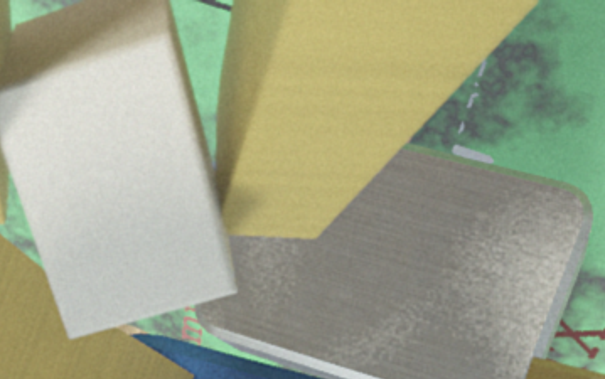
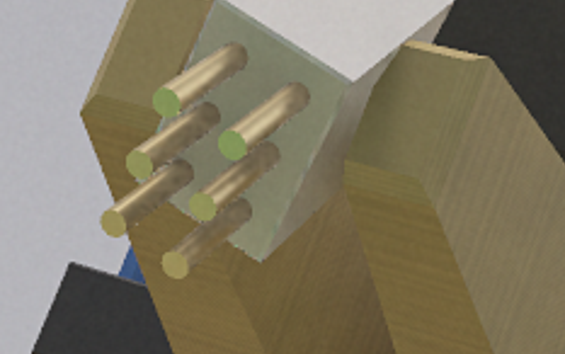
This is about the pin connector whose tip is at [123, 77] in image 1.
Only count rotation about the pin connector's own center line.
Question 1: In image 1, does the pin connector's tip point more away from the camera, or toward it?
away
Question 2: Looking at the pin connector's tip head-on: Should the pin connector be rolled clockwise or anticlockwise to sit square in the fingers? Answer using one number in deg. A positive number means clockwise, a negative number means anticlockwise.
-20
